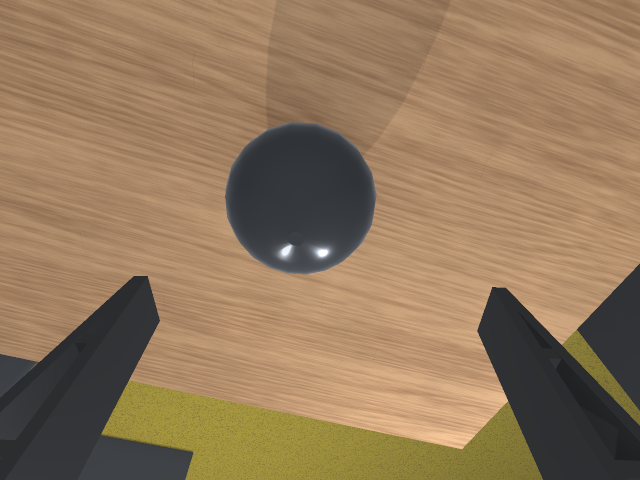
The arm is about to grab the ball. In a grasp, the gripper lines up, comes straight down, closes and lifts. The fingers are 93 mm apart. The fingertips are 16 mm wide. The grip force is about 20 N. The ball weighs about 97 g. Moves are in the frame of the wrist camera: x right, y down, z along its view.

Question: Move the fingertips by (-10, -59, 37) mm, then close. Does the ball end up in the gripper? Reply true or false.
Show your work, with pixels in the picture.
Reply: Open fingertips: (171, 129) and (414, 136)
Their height above the table: 46 mm
Way in: clear.
The fingers overlap it by 9 mm from their tips.
They only catch its edge, so the first finger pushes it aside.
Answer: false

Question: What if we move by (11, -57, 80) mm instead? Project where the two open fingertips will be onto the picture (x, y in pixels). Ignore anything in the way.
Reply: (247, 159) and (434, 165)
